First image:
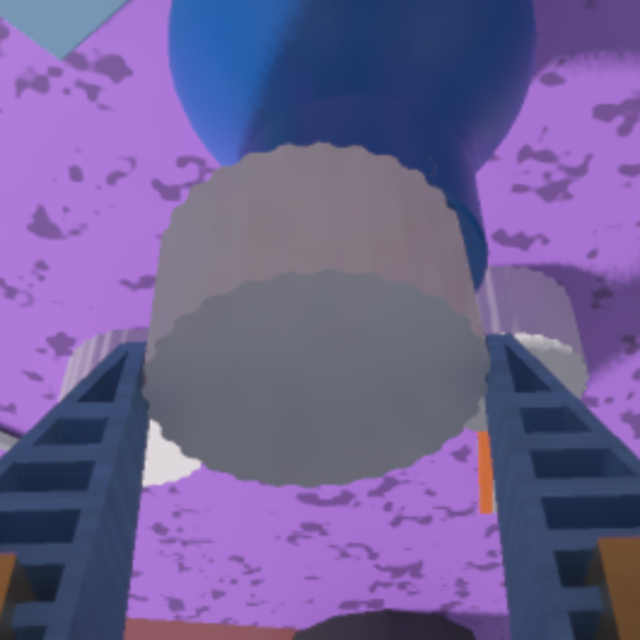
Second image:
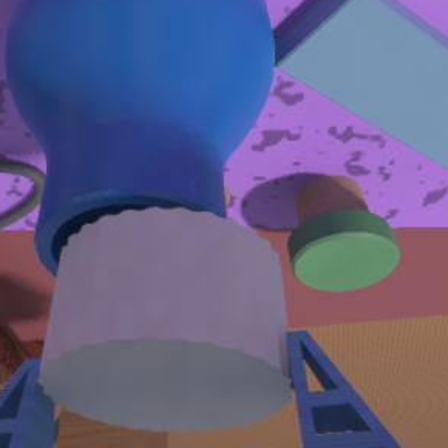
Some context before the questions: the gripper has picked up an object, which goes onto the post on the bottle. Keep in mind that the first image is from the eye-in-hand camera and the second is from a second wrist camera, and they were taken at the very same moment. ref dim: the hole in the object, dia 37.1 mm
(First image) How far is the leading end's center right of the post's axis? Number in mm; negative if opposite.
-6.4

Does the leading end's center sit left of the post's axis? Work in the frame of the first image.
yes

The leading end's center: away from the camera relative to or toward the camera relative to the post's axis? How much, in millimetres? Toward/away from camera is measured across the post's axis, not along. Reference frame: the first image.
toward, 4.1 mm

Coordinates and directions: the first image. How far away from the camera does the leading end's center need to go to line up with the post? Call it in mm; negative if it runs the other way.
+4.1
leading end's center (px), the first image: (313,260)
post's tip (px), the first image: (359,269)
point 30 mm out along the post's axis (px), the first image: (365,465)
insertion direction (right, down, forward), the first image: [-0.03, -0.63, 0.78]
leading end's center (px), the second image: (170,270)
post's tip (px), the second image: (131,252)
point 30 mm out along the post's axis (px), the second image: (123,431)
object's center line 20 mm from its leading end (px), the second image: (165,384)
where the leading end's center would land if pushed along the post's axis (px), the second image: (169,260)
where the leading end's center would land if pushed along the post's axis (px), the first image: (313,249)

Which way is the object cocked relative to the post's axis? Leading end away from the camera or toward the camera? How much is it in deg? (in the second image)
toward, 2°

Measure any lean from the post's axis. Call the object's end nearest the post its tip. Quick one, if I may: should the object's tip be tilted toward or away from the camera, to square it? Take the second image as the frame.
Away
